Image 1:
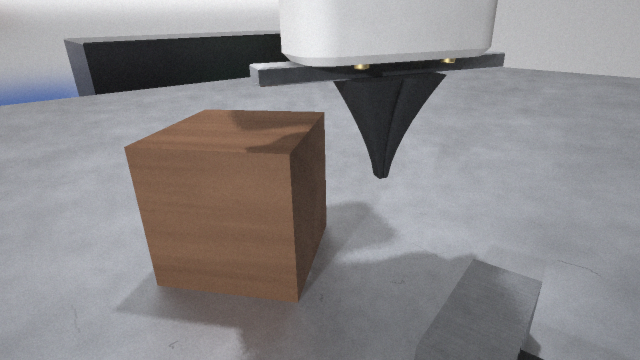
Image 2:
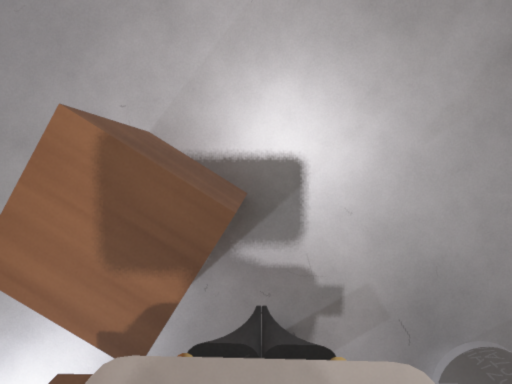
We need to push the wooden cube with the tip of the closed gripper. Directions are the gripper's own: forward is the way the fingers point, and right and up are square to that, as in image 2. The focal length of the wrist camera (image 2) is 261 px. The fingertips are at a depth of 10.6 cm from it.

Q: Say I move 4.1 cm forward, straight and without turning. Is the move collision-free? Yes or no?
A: No
